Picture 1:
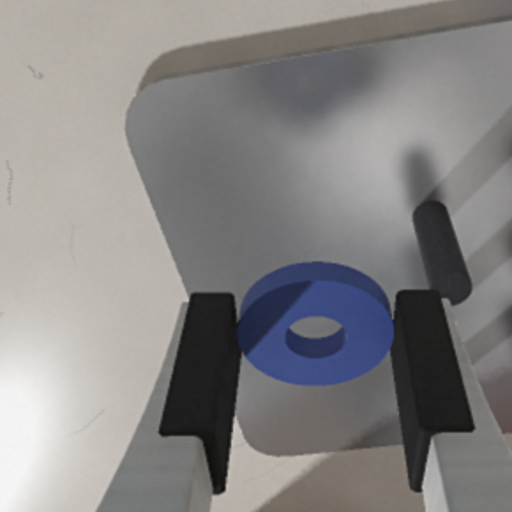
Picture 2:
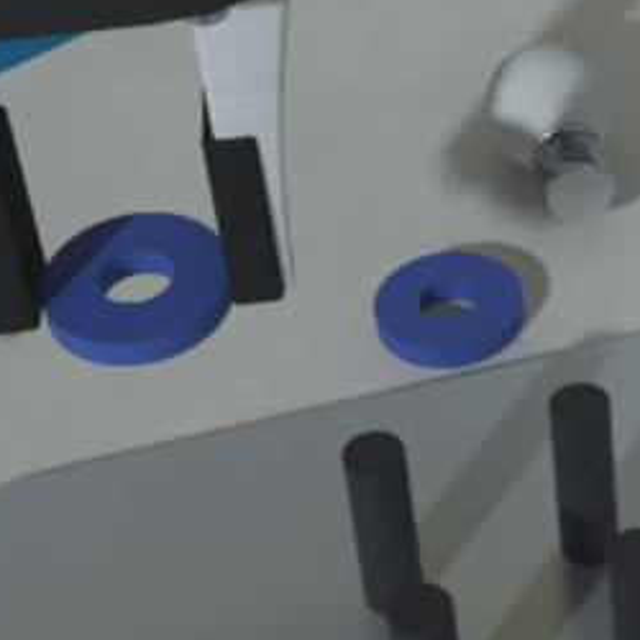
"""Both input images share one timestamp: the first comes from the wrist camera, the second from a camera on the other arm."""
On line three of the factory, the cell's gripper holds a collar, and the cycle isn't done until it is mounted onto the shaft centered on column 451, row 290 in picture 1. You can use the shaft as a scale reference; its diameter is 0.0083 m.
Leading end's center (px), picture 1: [315, 317]
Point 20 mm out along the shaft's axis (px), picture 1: [472, 363]
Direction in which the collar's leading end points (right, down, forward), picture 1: [-0.02, -0.72, 0.70]
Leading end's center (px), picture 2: [141, 299]
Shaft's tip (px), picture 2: [373, 453]
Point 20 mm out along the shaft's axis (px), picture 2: [355, 339]
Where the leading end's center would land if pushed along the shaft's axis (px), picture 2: [168, 418]
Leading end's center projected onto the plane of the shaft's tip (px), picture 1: [314, 242]
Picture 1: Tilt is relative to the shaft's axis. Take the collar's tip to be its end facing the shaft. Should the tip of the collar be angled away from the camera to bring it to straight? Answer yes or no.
yes
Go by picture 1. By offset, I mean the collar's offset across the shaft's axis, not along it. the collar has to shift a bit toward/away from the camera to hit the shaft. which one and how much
away, 16.6 mm
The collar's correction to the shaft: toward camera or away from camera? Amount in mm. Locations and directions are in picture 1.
Away from camera, 16.6 mm.
